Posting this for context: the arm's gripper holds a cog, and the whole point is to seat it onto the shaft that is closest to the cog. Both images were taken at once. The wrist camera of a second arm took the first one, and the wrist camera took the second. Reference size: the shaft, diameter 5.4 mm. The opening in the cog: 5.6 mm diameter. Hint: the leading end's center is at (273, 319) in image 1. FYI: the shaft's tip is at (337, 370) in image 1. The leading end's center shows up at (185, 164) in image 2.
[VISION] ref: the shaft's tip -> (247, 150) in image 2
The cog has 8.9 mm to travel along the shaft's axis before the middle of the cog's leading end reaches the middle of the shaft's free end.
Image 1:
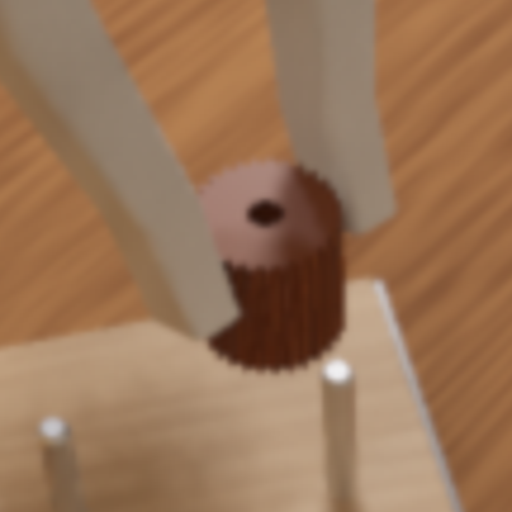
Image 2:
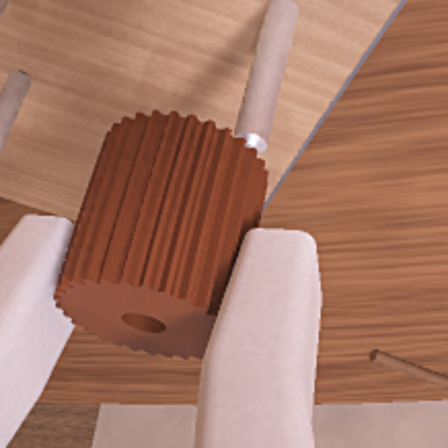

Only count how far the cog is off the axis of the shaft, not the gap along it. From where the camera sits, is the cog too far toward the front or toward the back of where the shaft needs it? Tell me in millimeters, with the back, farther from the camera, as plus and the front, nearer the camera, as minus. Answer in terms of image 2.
-6 mm
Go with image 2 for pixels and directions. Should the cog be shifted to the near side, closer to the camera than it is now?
No
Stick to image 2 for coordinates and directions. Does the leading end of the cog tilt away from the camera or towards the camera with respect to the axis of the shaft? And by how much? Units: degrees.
0 degrees
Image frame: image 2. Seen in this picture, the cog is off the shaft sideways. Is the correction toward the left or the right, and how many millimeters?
Toward the right, 8 mm
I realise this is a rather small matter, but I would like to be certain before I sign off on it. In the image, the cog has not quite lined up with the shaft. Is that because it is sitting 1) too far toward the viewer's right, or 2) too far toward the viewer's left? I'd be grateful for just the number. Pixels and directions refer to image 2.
2
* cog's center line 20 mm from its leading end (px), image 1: (266, 229)
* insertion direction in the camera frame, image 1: [-0.02, 0.60, 0.80]
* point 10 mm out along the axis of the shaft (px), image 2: (234, 207)
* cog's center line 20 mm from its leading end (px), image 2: (149, 299)
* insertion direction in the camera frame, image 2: [0.08, -0.85, 0.53]
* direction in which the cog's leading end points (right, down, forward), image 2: [0.08, -0.85, 0.53]
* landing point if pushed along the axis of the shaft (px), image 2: (200, 112)
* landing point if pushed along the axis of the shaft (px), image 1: (276, 357)
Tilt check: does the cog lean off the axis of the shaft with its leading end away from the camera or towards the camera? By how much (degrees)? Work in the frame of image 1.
0 degrees
